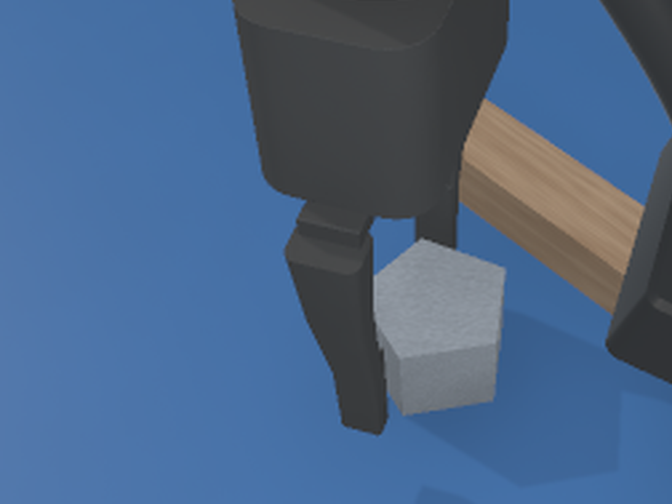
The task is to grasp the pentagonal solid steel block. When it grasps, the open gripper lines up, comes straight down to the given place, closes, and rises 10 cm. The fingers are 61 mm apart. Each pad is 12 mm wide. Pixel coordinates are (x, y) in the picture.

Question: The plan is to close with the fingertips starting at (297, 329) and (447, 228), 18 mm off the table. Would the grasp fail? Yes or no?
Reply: Yes
